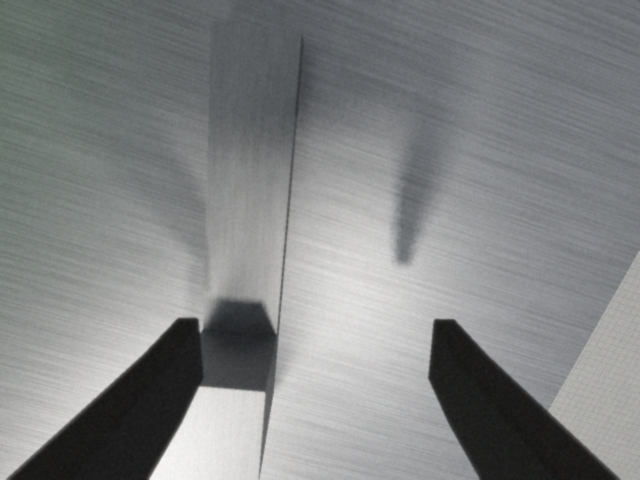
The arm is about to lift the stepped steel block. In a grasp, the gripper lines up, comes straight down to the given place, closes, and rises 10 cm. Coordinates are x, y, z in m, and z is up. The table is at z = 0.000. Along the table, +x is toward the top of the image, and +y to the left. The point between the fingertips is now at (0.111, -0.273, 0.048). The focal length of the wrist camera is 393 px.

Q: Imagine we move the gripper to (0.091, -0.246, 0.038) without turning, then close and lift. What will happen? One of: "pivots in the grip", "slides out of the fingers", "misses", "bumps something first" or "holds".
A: holds

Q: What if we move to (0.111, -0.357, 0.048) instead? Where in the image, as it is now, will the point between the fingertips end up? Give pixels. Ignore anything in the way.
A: (603, 348)

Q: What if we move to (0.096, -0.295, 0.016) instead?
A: (373, 338)

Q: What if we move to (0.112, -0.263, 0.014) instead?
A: (288, 300)

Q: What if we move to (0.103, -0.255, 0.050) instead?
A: (255, 378)

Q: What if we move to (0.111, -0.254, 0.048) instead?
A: (249, 350)
